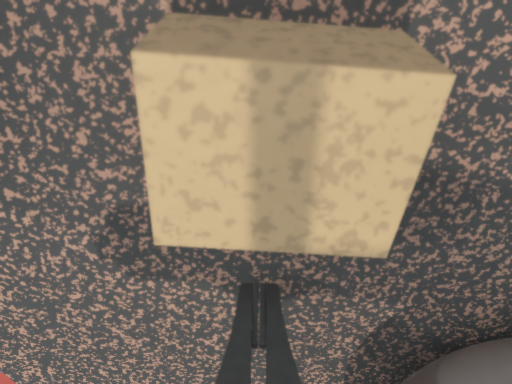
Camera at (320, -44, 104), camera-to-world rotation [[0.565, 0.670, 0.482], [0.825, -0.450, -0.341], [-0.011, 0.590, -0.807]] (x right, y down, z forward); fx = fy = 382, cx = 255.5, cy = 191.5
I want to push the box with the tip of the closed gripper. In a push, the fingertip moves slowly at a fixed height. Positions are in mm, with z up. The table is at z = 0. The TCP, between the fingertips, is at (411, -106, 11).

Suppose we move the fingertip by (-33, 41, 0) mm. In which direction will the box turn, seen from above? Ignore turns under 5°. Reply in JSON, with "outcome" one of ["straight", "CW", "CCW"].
{"outcome": "CCW"}
